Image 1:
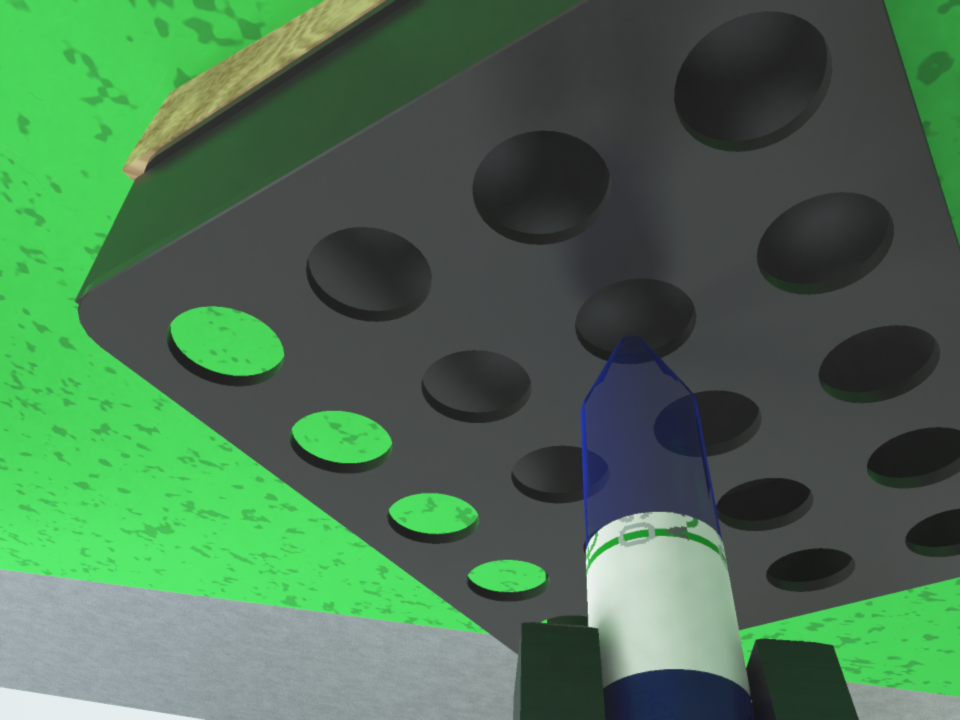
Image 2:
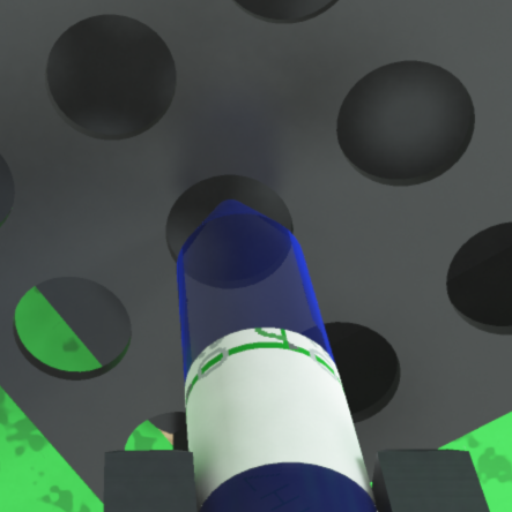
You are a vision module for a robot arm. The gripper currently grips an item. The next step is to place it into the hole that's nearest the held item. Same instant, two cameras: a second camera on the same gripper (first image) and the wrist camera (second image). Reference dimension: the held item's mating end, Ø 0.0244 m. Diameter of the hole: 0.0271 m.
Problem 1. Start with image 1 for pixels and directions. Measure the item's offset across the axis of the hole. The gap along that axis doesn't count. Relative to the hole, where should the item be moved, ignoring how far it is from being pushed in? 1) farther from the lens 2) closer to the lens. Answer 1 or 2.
2

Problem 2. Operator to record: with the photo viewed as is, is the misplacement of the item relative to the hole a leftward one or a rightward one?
Leftward

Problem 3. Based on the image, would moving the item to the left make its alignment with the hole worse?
Yes

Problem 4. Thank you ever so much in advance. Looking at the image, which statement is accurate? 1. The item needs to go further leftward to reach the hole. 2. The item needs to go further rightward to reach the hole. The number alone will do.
2

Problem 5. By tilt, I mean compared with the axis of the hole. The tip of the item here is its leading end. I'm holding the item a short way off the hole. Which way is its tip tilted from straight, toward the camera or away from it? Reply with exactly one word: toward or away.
away

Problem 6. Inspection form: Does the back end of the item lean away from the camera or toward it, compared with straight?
The back end leans 5° toward the camera.
